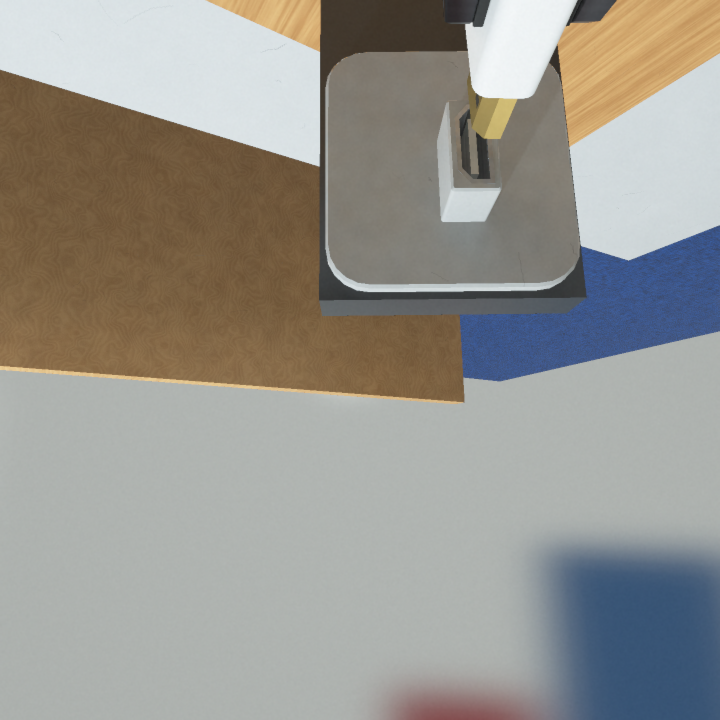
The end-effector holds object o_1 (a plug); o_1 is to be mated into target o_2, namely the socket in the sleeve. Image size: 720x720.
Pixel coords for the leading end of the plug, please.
[482, 105]
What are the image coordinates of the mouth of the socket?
[474, 143]
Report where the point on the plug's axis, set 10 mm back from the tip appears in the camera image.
[500, 53]
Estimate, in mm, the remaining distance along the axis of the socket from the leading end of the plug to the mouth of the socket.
7 mm
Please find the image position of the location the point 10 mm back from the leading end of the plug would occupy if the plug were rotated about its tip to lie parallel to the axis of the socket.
[498, 58]
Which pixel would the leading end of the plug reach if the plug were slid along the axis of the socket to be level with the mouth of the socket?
[472, 132]
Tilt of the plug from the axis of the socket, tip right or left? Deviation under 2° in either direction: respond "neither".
neither
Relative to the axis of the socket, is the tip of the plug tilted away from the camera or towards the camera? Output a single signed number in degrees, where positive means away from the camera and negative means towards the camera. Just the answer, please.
-6
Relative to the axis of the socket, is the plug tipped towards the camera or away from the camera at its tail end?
Away
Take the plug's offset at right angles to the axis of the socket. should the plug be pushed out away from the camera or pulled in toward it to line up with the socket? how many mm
pulled in toward the camera, 2 mm
